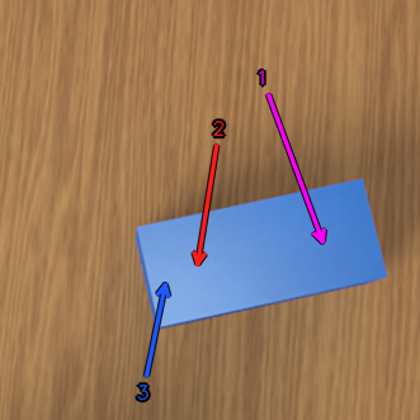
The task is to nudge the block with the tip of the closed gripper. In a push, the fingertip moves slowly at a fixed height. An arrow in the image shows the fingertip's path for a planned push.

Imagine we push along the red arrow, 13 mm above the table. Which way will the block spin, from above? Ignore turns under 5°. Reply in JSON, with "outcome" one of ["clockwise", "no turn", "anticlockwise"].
{"outcome": "anticlockwise"}

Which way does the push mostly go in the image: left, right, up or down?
down
